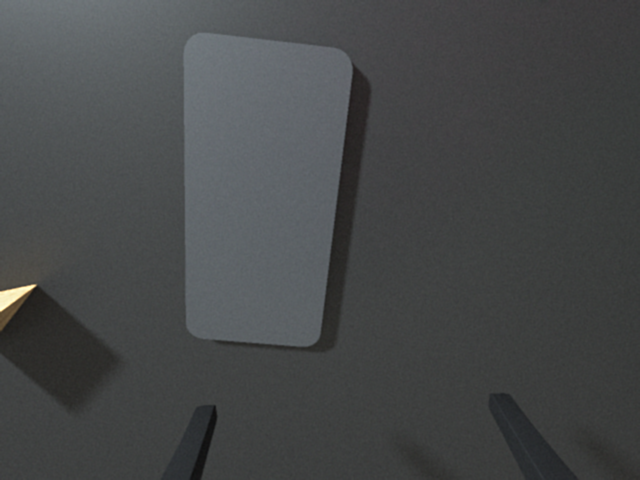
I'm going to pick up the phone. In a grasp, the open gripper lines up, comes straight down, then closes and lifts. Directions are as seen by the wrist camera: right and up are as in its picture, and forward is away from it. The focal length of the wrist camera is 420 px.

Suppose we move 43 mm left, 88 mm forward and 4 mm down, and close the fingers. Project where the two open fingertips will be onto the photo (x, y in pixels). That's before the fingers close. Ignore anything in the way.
(180, 356) and (355, 348)

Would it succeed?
No

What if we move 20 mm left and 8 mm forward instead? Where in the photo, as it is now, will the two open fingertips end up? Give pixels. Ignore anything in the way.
(169, 402) and (429, 392)

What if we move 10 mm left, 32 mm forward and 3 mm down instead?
(211, 388) and (438, 378)
